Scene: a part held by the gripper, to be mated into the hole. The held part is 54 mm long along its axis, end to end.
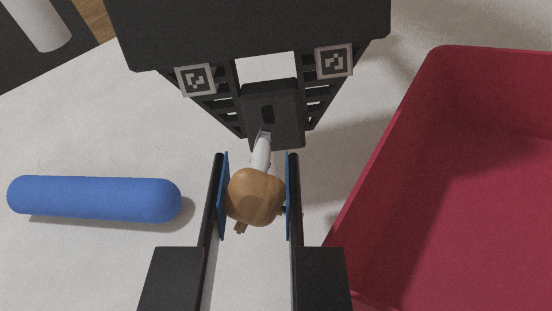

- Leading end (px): (263,135)
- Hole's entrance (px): (268,115)
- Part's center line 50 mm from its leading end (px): (253,201)
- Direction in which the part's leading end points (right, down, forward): [0.04, -0.52, 0.85]
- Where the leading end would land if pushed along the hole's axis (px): (264,115)
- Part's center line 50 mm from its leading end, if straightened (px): (257,207)

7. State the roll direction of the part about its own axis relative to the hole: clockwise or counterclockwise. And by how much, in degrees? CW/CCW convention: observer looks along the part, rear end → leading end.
Clockwise, 31°

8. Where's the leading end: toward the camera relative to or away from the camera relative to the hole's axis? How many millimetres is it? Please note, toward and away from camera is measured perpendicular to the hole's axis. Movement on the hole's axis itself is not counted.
0 mm

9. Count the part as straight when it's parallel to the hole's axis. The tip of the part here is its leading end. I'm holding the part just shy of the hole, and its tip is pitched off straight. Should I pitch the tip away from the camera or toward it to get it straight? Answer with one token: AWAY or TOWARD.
TOWARD

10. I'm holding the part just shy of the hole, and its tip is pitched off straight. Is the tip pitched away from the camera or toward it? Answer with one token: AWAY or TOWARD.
AWAY

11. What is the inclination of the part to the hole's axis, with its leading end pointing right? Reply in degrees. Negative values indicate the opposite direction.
2
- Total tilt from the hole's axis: 3°
